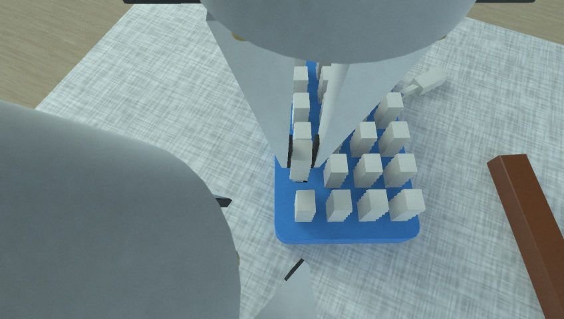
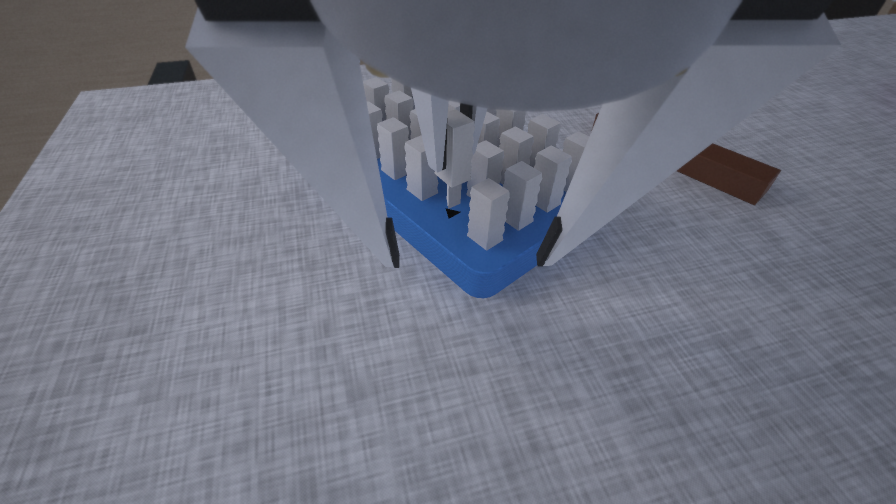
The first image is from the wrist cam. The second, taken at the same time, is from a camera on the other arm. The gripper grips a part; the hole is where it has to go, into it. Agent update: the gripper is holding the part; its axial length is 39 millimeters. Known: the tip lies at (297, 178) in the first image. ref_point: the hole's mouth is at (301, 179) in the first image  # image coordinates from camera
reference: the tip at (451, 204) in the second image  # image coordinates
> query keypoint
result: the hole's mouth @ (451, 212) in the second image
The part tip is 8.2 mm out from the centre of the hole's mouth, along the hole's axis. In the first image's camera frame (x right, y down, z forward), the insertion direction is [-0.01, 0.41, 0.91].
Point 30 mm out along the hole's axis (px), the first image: (305, 159)
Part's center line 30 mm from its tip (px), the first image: (301, 158)
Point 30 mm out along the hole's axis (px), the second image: (454, 154)
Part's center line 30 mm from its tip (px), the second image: (454, 141)
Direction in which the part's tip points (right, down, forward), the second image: [-0.01, 0.71, 0.70]
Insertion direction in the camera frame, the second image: [-0.01, 0.71, 0.70]
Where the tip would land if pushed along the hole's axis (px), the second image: (451, 218)
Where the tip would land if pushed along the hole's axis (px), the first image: (297, 183)
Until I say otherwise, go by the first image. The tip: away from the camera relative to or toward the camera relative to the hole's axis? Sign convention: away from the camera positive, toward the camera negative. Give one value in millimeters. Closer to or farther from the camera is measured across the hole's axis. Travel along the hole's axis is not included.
-3.3
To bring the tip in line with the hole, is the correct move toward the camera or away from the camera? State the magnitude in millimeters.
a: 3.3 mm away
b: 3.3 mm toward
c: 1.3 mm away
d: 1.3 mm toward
a
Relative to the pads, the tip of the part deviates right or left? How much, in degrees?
0°
